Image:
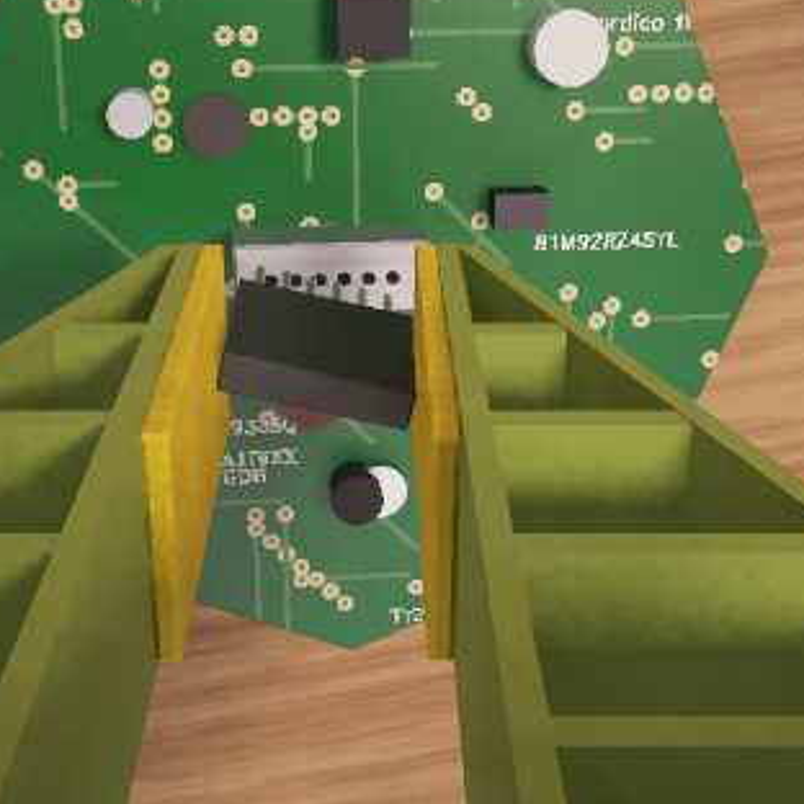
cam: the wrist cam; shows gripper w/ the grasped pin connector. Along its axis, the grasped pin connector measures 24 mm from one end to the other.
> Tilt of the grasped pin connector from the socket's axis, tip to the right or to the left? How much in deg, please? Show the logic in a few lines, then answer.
Tip at (324, 284)
20 mm back along its center line: (317, 371)
If it were straight, that would be at (340, 347)
The difference has a component of 28.4 px to the left
At about 11.89 px/mm, that's 28.4 / 11.89 = 2.4 mm
Its rear end leans asin(2.4 / 20) = 7° that way, so its tip points to the right
So: right, 7°

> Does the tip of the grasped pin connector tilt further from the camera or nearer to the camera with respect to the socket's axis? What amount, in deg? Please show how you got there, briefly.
Tip at (324, 284)
20 mm back along its center line: (317, 371)
If it were straight, that would be at (340, 347)
The difference has a component of 18.1 px further from the camera
At about 11.24 px/mm, that's 18.1 / 11.24 = 1.6 mm
Its rear end leans asin(1.6 / 20) = 5° that way, so its tip points nearer to the camera
So: nearer, 5°

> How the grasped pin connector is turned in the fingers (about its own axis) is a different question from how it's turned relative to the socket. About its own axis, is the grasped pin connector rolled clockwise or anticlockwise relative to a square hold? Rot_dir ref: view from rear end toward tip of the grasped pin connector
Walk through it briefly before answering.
Across its tip, its midline runs from (257, 269) to (391, 298)
Square in the fingers, that would run from (256, 284) to (393, 284)
So it's rolled about 13° clockwise
So: clockwise

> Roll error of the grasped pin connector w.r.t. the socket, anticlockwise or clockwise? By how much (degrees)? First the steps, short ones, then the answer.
Across its tip, its midline runs from (257, 269) to (391, 298)
Matched to the socket, that would run from (256, 284) to (393, 284)
So it's rolled about 13° clockwise
So: clockwise, 13°

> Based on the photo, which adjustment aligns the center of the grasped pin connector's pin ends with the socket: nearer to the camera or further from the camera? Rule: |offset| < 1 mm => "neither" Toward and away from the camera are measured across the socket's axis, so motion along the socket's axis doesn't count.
further

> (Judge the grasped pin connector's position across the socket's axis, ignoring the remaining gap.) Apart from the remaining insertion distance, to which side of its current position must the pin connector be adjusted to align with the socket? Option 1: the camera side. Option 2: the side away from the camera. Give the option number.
2

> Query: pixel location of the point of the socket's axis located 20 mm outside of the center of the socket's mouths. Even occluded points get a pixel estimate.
(348, 338)

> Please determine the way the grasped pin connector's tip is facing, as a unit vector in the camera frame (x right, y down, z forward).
[0.00, -0.39, 0.92]

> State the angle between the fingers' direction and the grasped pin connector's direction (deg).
0°

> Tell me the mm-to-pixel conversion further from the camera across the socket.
9.3

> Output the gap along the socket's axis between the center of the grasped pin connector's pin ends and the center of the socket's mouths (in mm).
7.8 mm

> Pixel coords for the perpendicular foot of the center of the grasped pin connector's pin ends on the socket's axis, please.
(337, 300)

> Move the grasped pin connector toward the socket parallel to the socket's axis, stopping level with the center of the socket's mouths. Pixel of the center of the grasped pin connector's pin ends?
(319, 264)
